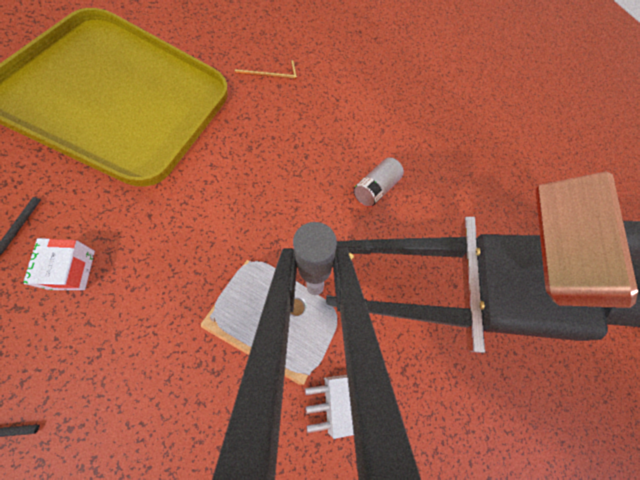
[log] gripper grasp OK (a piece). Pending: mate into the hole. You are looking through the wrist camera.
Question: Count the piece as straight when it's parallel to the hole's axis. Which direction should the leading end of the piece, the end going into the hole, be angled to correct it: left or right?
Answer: left

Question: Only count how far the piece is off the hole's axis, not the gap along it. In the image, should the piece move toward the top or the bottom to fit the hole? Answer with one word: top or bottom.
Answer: bottom

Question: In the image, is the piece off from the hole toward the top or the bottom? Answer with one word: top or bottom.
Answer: top

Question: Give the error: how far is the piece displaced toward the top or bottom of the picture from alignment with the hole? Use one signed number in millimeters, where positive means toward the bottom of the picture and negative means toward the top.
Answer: -5.6 mm

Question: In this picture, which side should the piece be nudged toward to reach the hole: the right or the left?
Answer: It should be nudged toward the left.

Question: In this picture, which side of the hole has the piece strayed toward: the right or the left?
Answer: It has strayed toward the right.

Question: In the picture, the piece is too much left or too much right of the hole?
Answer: Too much right
